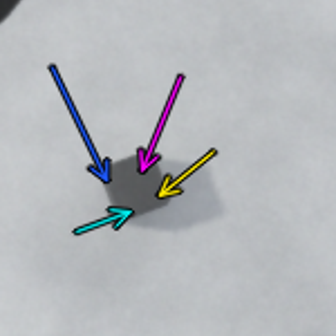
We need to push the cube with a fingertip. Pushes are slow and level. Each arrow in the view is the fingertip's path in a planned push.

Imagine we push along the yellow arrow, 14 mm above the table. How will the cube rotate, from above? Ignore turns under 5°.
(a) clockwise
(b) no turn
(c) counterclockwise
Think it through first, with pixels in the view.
The push goes from (213, 151) to (160, 195).
In the view, it goes mostly left.
The center of mass is at (134, 186).
The push's line passes below the center of mass.
Pushing left, below the center of mass, turns it clockwise.
Answer: a
